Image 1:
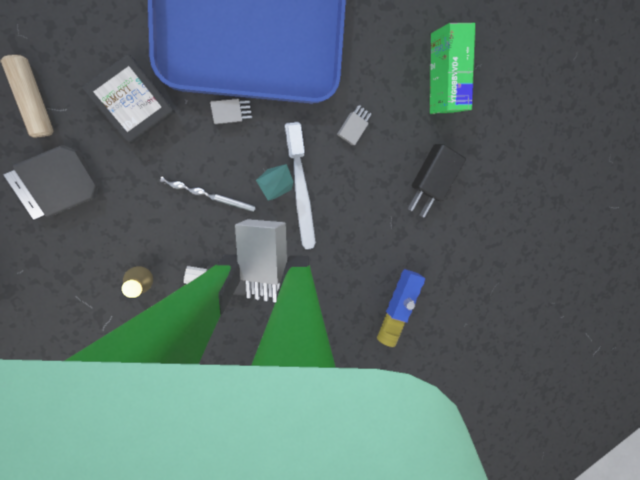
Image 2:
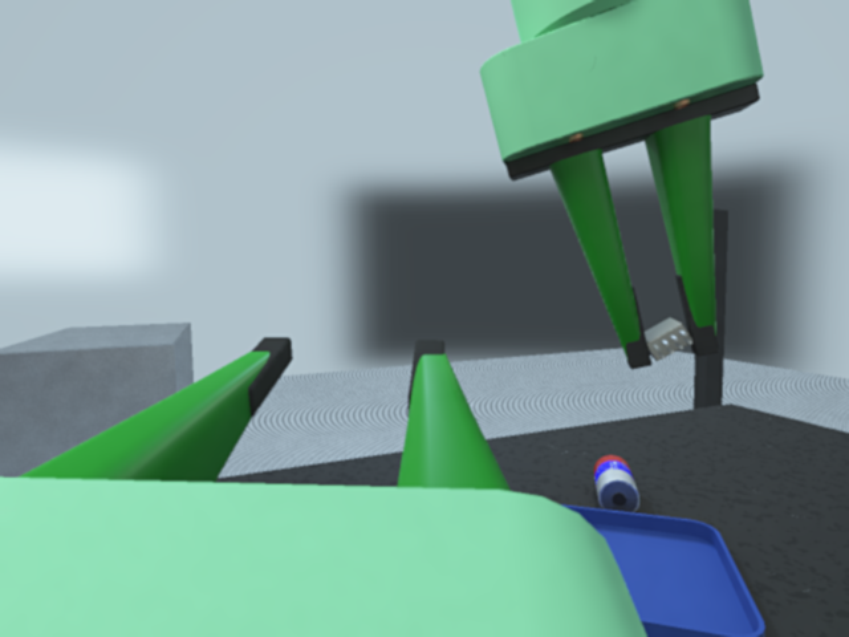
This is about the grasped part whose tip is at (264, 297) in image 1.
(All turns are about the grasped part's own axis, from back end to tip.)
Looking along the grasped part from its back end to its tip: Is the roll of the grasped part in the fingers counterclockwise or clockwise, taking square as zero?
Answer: clockwise
